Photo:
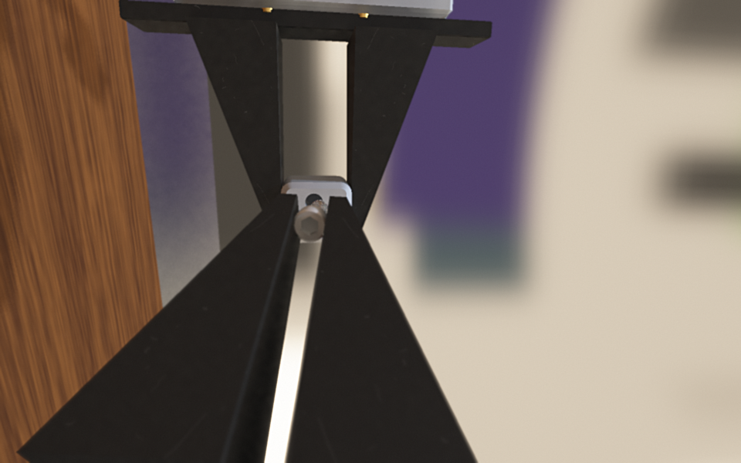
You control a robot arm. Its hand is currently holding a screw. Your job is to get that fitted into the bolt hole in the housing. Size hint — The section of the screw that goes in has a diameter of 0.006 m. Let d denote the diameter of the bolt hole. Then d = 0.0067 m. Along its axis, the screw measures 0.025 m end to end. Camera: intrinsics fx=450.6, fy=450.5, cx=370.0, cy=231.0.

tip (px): (319, 208)
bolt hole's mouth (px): (314, 202)
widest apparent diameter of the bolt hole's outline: 18 px
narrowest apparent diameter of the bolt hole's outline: 17 px
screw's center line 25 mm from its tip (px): (309, 225)
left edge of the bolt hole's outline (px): (305, 202)
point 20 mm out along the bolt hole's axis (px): (314, 213)
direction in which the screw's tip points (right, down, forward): [0.00, -0.23, 0.97]
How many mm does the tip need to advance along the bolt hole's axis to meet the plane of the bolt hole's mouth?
Unclear when looking along the axis: about 20 to 38 mm. A side view would settle it.
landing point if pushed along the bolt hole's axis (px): (317, 194)
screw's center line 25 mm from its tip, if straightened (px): (321, 228)
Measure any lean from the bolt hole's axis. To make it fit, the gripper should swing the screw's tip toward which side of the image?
Left
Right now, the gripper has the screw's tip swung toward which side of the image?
Right
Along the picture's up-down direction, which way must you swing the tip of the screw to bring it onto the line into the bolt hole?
Upward
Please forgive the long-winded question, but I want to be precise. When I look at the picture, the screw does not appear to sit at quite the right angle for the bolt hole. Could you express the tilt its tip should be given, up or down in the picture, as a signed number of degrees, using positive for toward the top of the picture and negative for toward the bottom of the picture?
+2°
